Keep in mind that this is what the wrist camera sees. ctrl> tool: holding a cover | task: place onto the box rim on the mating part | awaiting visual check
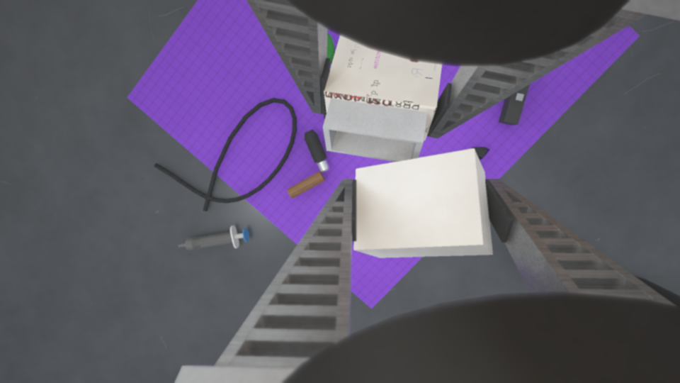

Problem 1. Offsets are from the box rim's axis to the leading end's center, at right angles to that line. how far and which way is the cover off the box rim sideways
18.3 mm right
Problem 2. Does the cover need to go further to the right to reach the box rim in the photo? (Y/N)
N
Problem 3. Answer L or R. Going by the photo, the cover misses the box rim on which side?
R
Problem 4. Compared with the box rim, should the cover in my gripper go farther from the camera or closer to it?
It should go closer to the camera.
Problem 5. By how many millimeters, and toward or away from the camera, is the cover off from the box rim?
1.8 mm away from the camera.
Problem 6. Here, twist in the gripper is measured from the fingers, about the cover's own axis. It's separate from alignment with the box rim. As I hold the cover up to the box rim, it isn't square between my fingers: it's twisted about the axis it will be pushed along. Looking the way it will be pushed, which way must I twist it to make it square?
Clockwise
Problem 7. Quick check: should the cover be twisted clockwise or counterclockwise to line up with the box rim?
clockwise
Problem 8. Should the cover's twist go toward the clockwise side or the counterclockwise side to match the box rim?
clockwise
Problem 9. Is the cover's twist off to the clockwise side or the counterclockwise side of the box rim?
counterclockwise
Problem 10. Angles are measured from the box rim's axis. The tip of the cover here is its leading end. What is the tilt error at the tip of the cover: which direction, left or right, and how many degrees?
Left, 10°
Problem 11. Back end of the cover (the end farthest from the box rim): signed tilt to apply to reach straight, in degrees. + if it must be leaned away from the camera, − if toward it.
-6°
